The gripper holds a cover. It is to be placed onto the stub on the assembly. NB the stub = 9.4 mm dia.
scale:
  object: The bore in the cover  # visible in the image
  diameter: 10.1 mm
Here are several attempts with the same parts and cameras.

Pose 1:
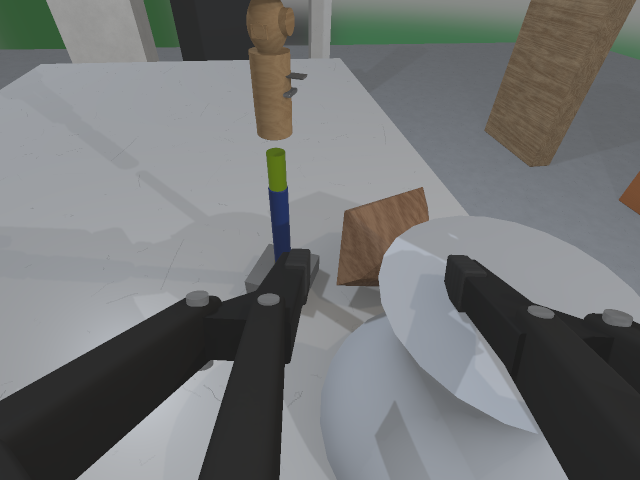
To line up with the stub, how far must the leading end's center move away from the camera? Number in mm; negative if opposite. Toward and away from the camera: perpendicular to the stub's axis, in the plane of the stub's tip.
1

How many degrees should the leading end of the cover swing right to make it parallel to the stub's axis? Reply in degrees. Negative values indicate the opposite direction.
0

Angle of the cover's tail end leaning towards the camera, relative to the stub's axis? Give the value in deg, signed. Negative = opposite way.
0

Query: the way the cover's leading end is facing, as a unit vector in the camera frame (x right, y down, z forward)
[-0.02, 0.75, 0.66]

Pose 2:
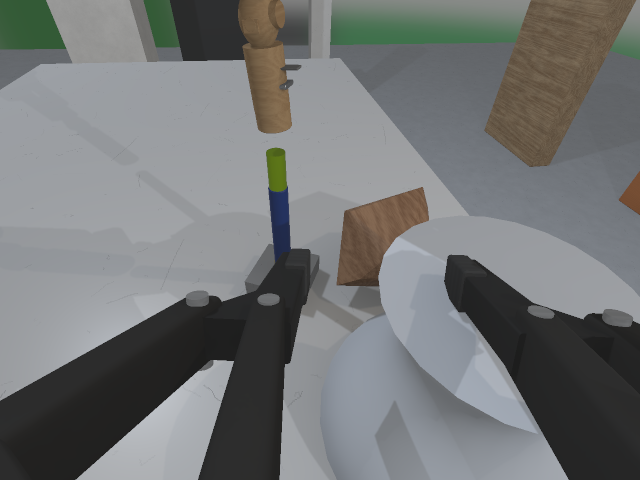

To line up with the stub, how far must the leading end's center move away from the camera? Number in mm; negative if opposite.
-3

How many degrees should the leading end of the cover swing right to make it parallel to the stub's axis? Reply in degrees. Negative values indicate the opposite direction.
-5

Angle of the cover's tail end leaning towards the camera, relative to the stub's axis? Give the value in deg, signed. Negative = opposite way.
-1

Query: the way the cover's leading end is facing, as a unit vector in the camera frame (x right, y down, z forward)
[0.06, 0.76, 0.65]

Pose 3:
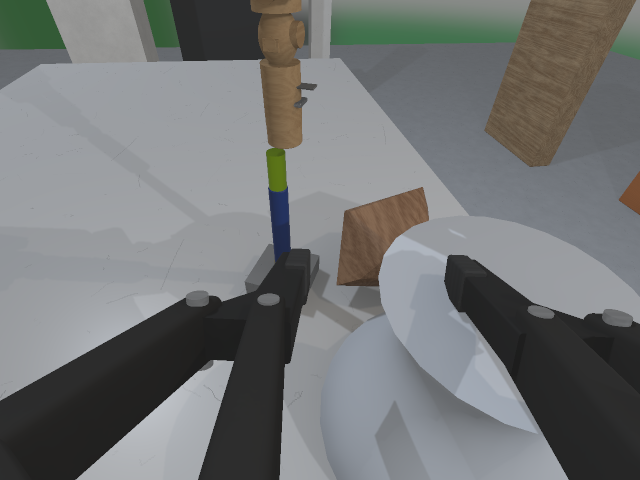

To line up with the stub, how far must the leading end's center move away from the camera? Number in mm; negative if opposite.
2

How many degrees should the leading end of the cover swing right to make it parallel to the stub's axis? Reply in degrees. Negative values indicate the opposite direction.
-1

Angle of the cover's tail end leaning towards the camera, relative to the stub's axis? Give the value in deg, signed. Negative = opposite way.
0

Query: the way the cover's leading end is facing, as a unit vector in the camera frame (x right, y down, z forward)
[-0.01, 0.74, 0.67]

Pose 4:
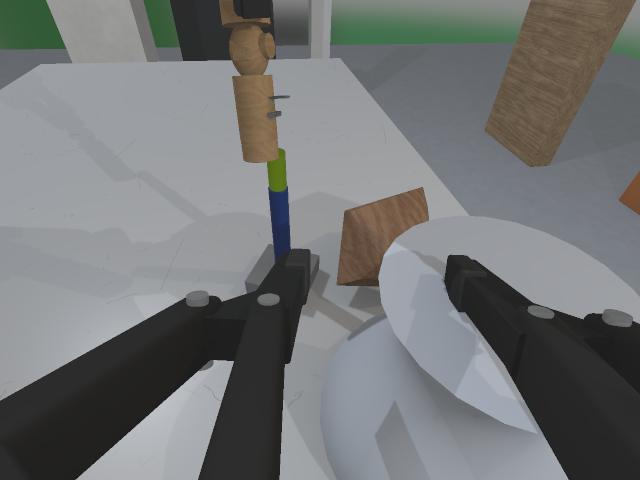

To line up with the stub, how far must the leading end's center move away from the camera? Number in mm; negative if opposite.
11

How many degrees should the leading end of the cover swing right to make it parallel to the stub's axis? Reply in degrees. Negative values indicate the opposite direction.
-1

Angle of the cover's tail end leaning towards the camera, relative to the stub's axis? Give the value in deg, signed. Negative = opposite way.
-16

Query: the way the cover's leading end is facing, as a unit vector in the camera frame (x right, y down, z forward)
[0.04, 0.90, 0.43]

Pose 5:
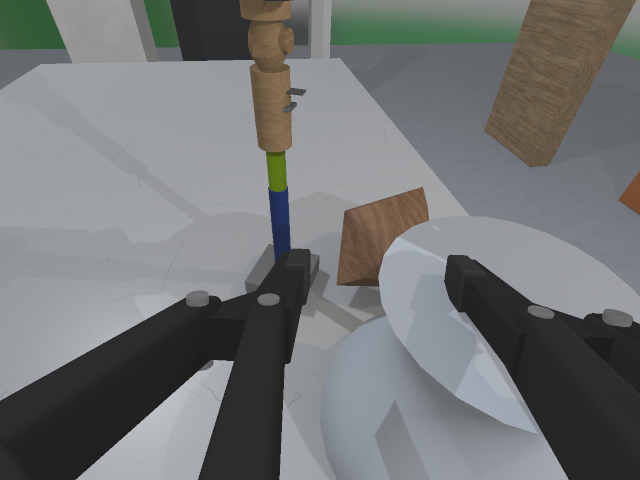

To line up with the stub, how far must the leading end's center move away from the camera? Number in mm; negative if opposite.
0

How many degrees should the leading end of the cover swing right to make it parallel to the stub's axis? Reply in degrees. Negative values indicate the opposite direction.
0

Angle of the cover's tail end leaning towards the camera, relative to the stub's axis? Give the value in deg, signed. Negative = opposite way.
0

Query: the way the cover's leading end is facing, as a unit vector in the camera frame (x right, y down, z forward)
[-0.02, 0.75, 0.66]
